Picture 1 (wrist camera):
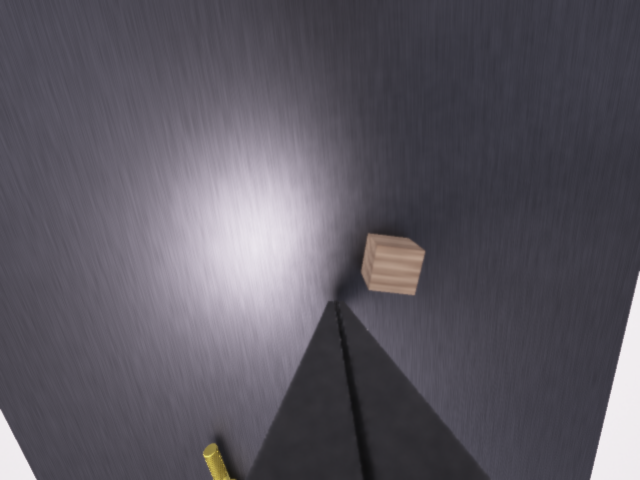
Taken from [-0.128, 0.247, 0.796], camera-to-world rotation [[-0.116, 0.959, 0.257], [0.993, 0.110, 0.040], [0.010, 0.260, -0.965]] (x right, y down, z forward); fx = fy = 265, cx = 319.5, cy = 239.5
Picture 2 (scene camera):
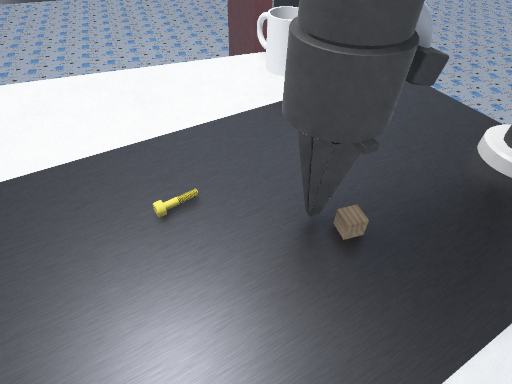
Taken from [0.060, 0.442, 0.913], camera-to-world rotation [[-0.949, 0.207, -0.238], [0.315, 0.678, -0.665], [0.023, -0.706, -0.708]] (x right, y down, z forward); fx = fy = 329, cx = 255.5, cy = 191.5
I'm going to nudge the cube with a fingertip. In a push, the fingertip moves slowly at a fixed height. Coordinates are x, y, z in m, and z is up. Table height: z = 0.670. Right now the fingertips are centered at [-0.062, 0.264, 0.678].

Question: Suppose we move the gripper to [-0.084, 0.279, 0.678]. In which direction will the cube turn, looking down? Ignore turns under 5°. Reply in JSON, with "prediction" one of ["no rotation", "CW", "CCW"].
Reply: {"prediction": "CW"}

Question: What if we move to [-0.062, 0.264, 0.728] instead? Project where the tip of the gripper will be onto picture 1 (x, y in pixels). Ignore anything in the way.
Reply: [346, 391]

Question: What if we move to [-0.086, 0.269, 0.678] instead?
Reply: [352, 264]
